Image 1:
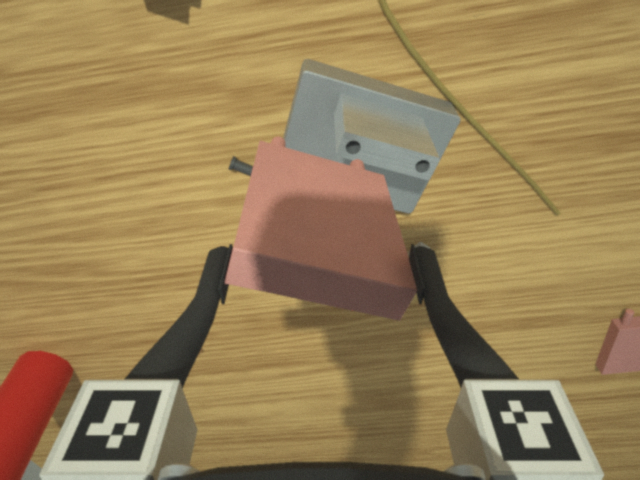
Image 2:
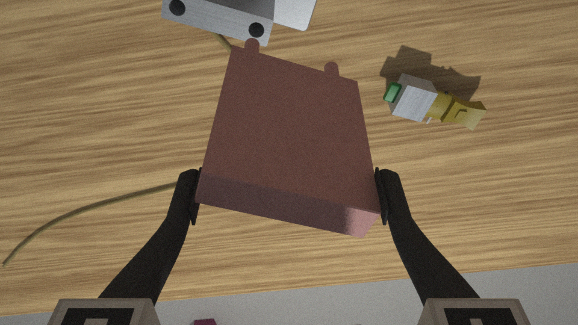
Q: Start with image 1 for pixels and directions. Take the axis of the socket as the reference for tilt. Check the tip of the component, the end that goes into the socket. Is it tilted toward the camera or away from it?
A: Away from it

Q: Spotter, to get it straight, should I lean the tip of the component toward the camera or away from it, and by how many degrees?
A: Toward the camera, 3.5°

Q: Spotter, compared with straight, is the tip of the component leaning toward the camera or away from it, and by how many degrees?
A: Away from the camera, 3.5°

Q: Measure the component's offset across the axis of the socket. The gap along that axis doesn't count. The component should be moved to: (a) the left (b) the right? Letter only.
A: b

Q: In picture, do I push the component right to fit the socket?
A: Yes

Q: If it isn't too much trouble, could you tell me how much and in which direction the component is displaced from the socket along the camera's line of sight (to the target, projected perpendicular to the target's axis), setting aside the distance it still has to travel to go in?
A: 14.0 mm toward the camera

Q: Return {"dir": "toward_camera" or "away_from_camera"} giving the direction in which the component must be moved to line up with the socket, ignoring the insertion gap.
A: {"dir": "away_from_camera"}

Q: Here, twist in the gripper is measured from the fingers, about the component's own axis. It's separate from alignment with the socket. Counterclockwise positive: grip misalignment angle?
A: -17.4°

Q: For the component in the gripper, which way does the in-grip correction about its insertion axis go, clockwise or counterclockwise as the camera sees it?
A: counterclockwise

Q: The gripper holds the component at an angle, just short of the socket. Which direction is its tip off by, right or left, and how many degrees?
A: Left, 1.7 degrees

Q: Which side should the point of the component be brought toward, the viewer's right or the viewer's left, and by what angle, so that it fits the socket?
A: The viewer's right, 1.7°

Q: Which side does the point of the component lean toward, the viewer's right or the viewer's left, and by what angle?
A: The viewer's left, 1.7°
